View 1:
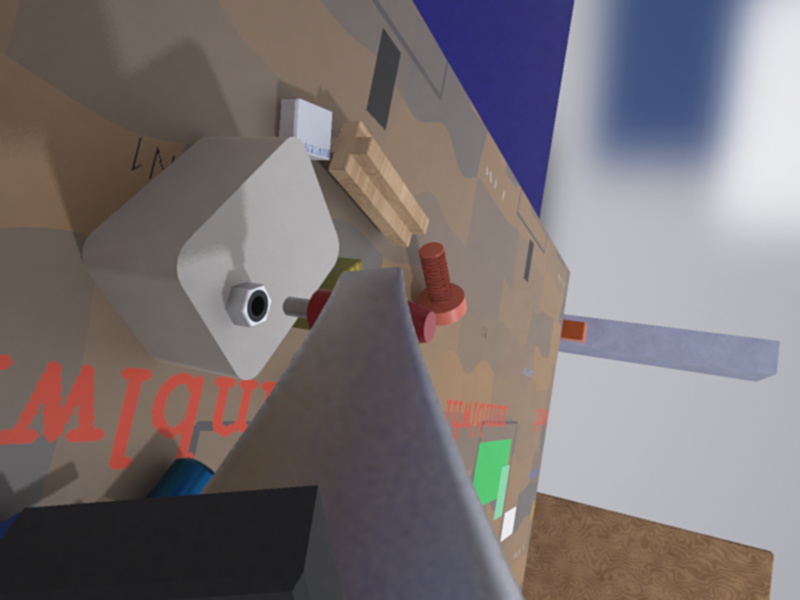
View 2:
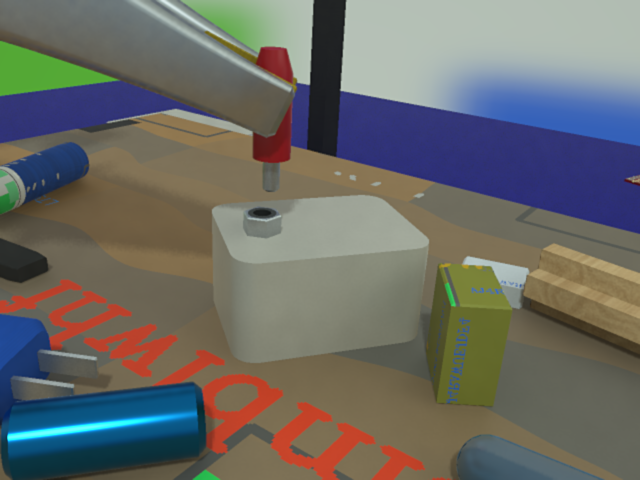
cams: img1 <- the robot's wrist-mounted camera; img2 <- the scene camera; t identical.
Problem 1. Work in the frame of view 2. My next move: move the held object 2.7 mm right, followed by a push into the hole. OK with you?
No. That move goes the wrong way. Move the held object 2.7 mm left. Then push it straight in.
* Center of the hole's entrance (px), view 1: (257, 305)
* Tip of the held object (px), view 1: (286, 305)
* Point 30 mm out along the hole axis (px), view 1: (348, 319)
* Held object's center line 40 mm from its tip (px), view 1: (414, 324)
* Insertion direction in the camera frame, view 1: [-0.90, -0.12, 0.42]
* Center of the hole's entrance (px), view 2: (262, 212)
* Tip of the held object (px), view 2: (270, 190)
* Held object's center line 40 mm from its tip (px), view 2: (273, 63)
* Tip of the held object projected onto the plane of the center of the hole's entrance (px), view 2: (270, 213)
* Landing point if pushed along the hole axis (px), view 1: (263, 302)

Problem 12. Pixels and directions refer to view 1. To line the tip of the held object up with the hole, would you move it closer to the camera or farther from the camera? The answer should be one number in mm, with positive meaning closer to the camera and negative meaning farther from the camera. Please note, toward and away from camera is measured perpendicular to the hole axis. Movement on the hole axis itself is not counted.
2.4

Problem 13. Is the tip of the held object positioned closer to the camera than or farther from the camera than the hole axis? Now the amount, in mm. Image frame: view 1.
Farther, 2.4 mm
